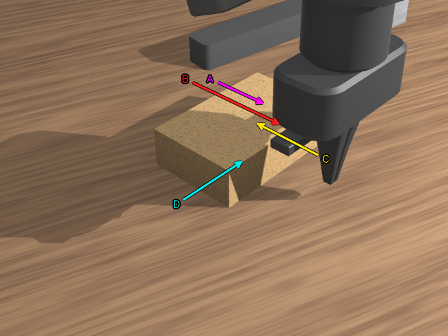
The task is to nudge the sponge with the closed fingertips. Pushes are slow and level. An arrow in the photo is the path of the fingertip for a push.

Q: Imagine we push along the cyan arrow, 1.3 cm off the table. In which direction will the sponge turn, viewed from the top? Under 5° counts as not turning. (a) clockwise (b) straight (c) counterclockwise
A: c

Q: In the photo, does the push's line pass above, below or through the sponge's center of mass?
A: Below it
